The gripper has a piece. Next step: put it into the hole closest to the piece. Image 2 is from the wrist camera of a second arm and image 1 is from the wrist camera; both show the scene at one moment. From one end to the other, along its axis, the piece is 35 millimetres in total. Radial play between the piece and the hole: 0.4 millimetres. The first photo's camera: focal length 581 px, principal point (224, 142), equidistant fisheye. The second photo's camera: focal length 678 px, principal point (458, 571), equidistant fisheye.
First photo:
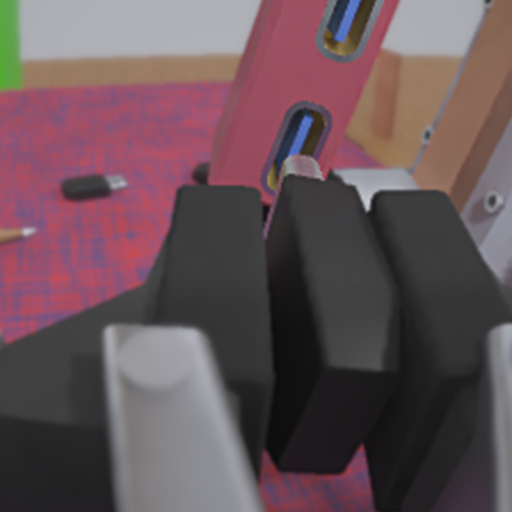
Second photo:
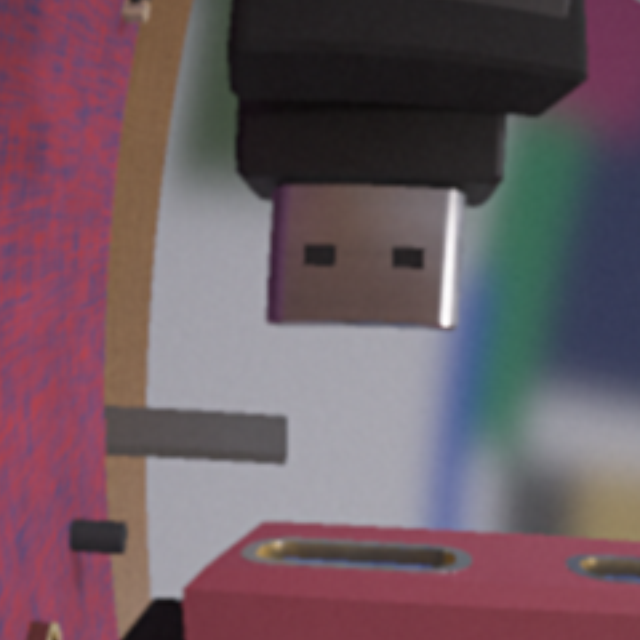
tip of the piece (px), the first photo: (289, 202)
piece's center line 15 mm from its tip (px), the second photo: (373, 128)
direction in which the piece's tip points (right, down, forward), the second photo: [-0.06, 0.95, 0.31]
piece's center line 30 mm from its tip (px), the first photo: (325, 379)
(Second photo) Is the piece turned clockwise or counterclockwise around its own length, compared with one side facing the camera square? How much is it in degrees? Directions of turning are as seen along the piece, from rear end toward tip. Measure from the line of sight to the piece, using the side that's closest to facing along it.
clockwise, 2°
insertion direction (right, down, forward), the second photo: [-0.06, 0.96, 0.28]
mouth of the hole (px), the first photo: (295, 151)
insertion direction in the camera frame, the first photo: [0.02, -0.39, 0.92]
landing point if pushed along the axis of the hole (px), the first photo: (281, 150)
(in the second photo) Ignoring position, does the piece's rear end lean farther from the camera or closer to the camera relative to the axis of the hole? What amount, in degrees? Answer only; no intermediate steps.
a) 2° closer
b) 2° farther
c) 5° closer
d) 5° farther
a
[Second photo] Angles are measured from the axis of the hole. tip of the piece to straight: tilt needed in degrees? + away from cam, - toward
-2°
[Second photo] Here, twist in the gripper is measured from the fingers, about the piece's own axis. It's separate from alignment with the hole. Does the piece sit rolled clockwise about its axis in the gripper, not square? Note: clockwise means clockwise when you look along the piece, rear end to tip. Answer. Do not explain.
yes
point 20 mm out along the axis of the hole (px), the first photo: (310, 220)
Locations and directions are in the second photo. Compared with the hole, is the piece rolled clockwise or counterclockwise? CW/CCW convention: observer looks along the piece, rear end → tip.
counterclockwise
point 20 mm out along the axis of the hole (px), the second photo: (366, 269)
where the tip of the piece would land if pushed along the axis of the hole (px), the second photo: (353, 546)
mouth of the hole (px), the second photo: (355, 554)
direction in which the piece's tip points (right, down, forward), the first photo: [-0.01, -0.40, 0.92]
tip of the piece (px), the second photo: (361, 326)
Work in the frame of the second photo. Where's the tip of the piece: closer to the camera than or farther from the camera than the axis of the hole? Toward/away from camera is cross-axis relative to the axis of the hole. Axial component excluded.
farther
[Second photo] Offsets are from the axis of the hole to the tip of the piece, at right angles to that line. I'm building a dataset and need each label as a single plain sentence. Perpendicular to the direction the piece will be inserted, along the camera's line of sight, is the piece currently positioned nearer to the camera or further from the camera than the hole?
It is positioned further from the camera.
